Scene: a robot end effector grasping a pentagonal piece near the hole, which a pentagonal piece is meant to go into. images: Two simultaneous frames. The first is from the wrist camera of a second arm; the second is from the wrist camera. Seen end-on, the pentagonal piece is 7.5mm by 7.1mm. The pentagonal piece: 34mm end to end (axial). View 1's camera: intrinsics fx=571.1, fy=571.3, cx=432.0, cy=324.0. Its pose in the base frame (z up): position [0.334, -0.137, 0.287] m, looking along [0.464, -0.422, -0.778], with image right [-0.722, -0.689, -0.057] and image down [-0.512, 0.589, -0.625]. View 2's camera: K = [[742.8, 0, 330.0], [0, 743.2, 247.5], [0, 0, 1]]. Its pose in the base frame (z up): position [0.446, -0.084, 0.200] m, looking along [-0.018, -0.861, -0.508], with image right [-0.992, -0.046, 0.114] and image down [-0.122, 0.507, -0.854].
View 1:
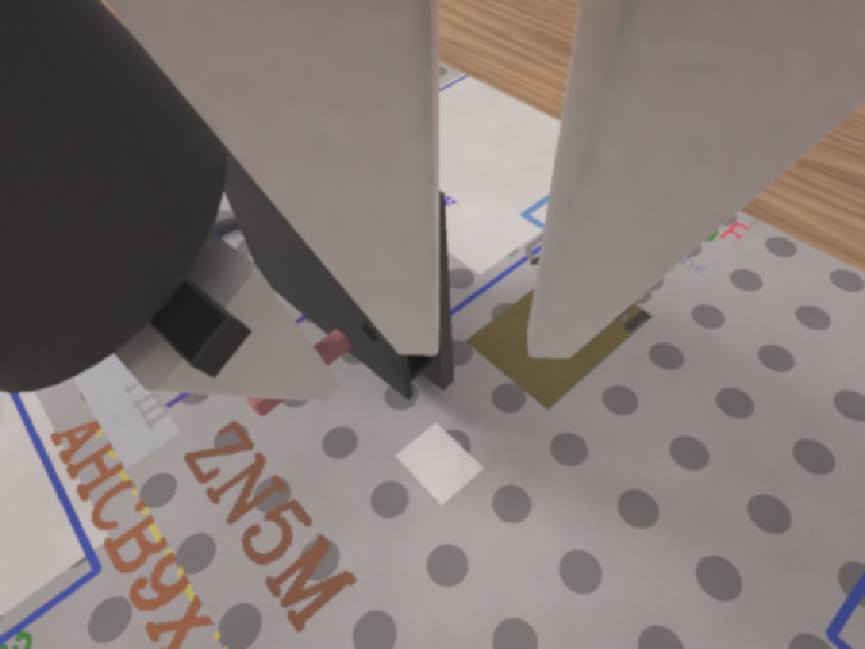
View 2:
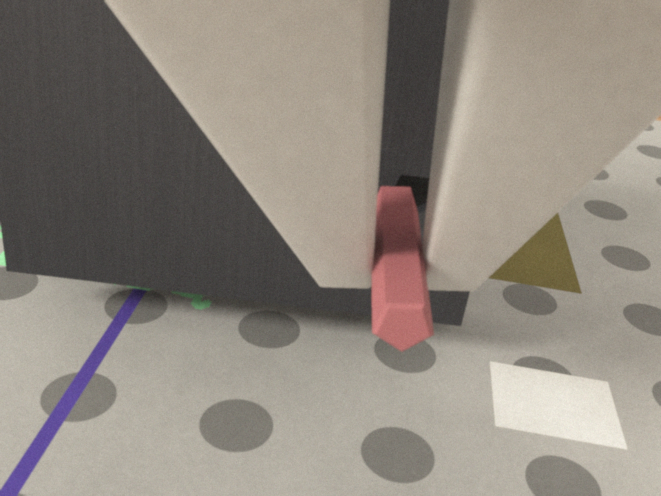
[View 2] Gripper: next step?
Twist the pentagonal piece 6° clockwise, as seen from its tail end. Shift the pentagonal piece 3 mm to the right and 3 mm further from the camera. Then slide it straight in.
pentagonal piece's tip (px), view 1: [344, 338]
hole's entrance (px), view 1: [370, 333]
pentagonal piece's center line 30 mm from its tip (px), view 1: [265, 399]
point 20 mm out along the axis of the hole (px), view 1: [321, 372]
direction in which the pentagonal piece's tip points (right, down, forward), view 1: [0.69, -0.58, 0.44]
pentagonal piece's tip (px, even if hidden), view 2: [394, 203]
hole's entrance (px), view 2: [412, 195]
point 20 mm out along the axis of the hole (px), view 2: [419, 256]
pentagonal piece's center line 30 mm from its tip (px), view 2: [402, 308]
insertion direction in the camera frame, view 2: [0.05, -0.51, 0.86]
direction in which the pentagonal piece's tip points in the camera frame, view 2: [0.04, -0.49, 0.87]
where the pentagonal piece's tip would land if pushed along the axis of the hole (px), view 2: [393, 183]
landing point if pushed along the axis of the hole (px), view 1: [362, 324]
